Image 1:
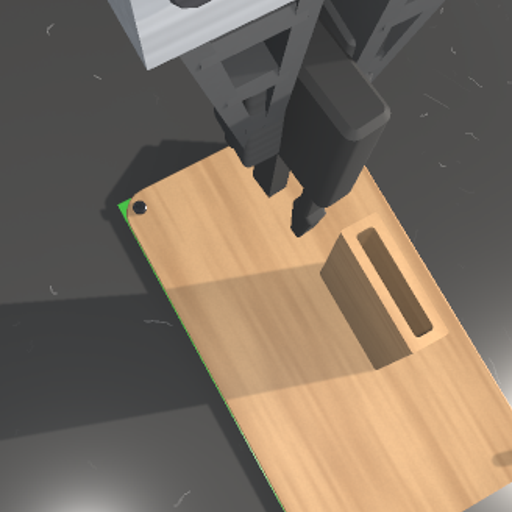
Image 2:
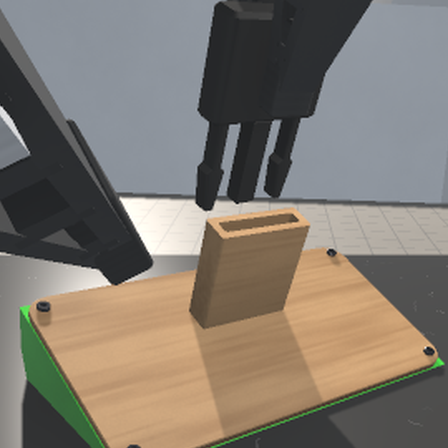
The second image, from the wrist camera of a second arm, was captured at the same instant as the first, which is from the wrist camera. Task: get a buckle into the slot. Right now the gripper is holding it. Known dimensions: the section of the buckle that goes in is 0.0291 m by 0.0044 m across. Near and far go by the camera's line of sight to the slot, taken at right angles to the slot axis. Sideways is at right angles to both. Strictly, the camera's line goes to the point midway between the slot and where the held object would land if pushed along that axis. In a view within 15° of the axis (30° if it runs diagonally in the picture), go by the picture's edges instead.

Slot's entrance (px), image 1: (394, 281)
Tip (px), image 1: (269, 182)
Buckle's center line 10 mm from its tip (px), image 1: (273, 159)
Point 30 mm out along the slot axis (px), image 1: (435, 241)
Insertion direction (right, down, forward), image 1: [-0.03, 0.14, 0.99]
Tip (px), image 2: (239, 199)
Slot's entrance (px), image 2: (260, 222)
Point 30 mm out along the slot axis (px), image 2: (282, 135)
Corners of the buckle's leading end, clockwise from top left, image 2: (194, 202), (270, 188), (280, 196), (204, 211)
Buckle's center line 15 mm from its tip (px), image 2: (251, 145)
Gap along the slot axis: 2.52 cm
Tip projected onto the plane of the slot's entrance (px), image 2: (221, 275)
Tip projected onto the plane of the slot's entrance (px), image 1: (263, 226)
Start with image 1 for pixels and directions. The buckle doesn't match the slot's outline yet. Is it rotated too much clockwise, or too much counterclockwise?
It's rotated too much counterclockwise.
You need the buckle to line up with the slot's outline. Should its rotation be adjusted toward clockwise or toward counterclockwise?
It should be adjusted toward clockwise.
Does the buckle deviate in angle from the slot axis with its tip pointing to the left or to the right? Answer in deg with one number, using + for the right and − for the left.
-1
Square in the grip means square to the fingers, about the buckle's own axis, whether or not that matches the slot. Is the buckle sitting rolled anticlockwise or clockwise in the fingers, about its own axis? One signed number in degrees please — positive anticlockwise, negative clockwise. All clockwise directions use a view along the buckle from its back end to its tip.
7
